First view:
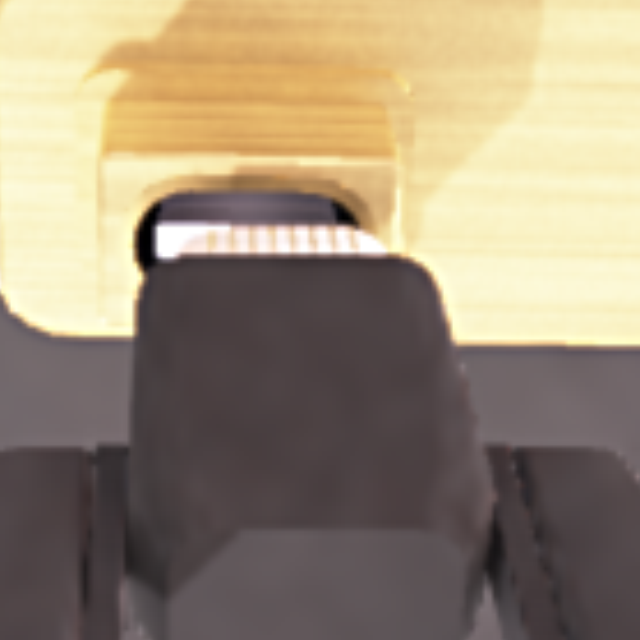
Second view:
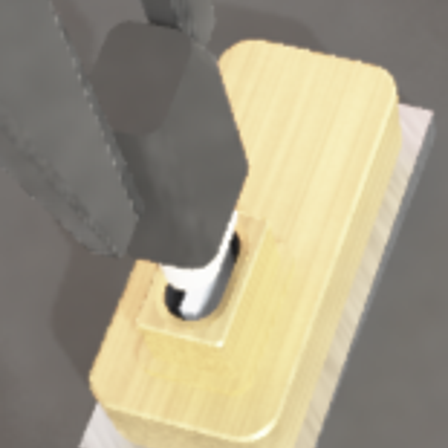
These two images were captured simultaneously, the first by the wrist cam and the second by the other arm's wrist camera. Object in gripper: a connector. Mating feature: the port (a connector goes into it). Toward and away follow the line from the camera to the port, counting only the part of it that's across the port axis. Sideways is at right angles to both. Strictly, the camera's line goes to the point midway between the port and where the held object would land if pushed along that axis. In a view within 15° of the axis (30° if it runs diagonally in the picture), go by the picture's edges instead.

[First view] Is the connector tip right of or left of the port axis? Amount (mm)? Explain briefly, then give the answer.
Tip at (279, 278), port at (248, 247)
Gap along the axis ≈ 4.8 mm
Pushed straight in, it lands at (276, 248)
Its miss has a component of 27.8 px right
Scale that way ≈ 14.43 px/mm
Offset = 27.8 / 14.43 = 1.9 mm
Answer: 1.9 mm right

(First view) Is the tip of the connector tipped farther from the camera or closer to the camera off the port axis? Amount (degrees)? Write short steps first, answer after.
If it were straight, the connector would be seen about 26° from end-on
It's seen about 26° from end-on
Its rear end leans 26 - 26 = 0°
Answer: 0°

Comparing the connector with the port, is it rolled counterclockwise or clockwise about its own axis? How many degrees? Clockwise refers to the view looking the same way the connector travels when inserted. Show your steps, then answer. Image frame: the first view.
Across its tip, its midline runs from (166, 278) to (391, 278)
Matched to the port, that would run from (166, 276) to (391, 280)
So it's rolled about 1° counterclockwise
Answer: 1° counterclockwise

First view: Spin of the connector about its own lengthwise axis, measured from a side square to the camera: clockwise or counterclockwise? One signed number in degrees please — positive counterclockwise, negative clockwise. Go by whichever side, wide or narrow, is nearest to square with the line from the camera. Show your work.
Across its tip, its midline runs from (166, 278) to (391, 278)
Square to the camera, that would run from (167, 291) to (391, 266)
So it's rolled about 7° clockwise
Answer: -7

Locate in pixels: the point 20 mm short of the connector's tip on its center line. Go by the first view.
(295, 430)

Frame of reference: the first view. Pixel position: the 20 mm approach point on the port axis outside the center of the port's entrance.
(259, 388)

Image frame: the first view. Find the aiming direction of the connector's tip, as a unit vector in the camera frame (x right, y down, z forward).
[-0.03, -0.55, 0.84]

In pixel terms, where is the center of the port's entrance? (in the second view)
(202, 270)

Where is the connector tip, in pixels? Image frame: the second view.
(200, 241)

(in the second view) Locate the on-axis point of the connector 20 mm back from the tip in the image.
(169, 163)

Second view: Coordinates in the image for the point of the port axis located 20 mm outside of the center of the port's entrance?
(172, 196)

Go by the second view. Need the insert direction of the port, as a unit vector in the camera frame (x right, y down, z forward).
[0.06, 0.37, 0.93]

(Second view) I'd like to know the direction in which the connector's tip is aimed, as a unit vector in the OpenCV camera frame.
[0.06, 0.37, 0.93]

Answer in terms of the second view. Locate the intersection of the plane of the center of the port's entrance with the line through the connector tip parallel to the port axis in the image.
(207, 258)

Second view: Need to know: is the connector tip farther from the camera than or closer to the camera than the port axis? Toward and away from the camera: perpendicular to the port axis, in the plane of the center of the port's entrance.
Farther
